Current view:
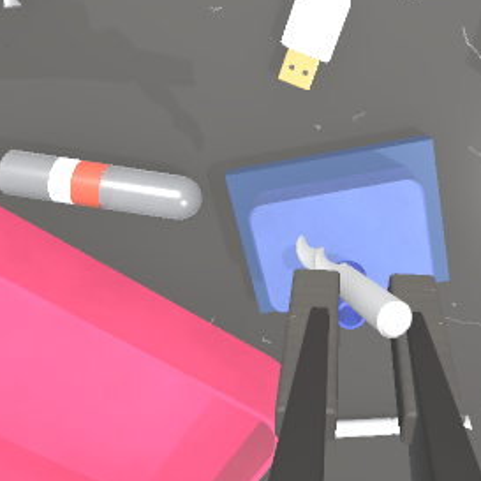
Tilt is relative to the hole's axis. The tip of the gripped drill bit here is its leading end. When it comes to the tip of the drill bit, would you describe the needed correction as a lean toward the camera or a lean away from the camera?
Toward
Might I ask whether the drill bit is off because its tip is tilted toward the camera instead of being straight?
No
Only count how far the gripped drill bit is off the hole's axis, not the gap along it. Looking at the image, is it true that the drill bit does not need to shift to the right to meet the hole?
No
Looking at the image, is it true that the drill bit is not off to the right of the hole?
Yes
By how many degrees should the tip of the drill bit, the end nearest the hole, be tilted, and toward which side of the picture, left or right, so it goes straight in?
18° to the right
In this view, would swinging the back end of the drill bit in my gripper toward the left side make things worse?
No
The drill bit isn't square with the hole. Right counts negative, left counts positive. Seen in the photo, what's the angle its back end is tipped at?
-18°
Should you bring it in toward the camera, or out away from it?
Out away from it
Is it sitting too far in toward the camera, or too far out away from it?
Too far in toward the camera
